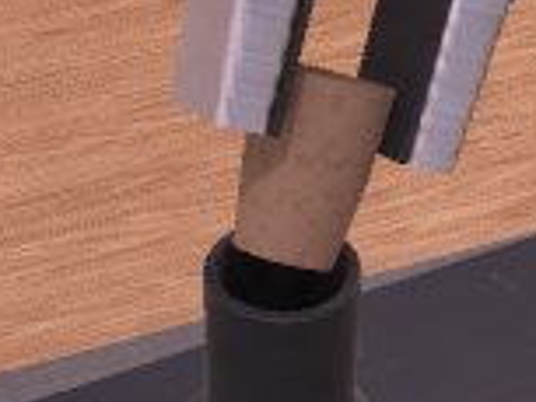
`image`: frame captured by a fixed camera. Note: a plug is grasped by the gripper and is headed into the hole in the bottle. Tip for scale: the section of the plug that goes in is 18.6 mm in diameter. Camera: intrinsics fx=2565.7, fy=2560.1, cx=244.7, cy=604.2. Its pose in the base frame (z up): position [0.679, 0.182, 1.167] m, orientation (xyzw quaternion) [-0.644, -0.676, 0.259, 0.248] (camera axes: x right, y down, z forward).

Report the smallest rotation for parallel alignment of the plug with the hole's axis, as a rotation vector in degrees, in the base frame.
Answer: [13, 32, 0]
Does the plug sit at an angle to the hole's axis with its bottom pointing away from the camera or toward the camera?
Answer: Toward
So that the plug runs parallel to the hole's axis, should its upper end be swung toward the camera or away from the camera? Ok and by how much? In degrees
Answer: 33° toward
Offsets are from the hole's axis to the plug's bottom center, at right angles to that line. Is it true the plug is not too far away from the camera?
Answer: Yes
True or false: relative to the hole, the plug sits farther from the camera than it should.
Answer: False
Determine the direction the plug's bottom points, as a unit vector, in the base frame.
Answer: [0.53, -0.22, -0.82]
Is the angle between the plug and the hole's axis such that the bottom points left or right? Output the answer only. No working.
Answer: Left
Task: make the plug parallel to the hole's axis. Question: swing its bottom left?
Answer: No
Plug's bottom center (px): (282, 256)
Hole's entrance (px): (282, 267)
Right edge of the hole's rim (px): (349, 268)
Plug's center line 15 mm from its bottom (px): (308, 154)
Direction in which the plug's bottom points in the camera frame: [-0.24, 0.93, 0.26]
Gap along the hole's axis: 4.4 mm
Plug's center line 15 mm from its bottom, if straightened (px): (283, 174)
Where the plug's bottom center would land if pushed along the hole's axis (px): (282, 279)
